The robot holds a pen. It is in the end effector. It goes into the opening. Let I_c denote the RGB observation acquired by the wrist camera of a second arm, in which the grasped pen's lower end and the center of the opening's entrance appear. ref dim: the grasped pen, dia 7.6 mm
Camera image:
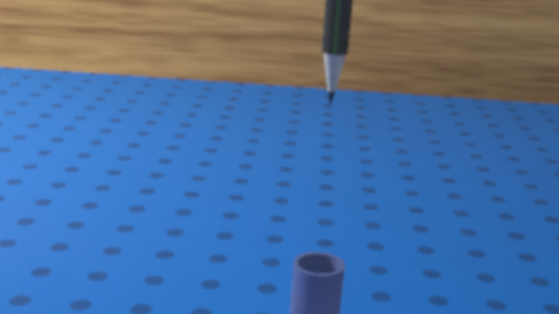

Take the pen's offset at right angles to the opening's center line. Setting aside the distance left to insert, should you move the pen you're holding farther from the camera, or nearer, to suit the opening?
Farther
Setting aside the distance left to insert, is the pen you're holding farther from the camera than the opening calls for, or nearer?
Nearer
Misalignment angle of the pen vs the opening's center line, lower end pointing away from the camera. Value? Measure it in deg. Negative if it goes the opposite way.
0
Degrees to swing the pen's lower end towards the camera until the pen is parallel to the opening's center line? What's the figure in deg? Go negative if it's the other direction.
0
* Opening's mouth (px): [319, 263]
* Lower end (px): [330, 103]
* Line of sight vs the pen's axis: 75 degrees
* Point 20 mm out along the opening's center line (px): [323, 209]
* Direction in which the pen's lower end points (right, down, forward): [-0.05, 0.84, 0.54]
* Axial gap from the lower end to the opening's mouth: 56.7 mm
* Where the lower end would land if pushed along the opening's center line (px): [316, 272]
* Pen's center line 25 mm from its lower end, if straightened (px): [338, 12]
